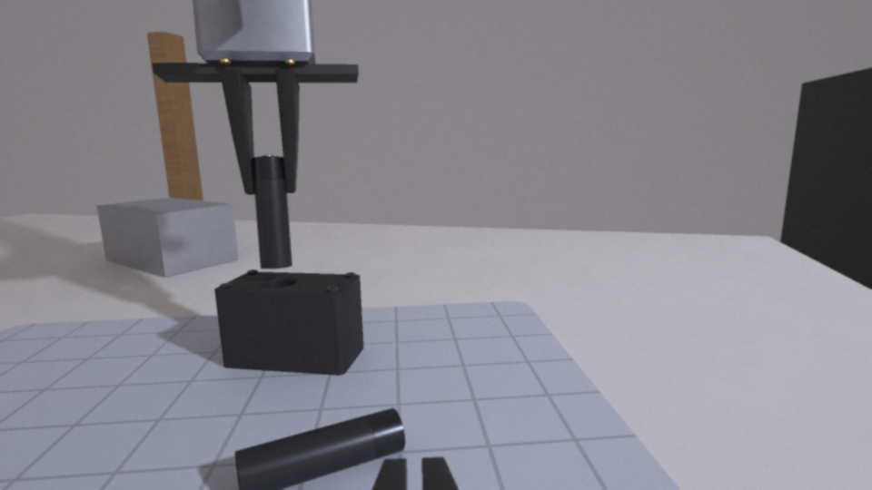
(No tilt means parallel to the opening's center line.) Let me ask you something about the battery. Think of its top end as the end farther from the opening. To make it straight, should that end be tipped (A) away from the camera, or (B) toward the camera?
B
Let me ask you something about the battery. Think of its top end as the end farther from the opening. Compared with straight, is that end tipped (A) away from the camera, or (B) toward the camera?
A
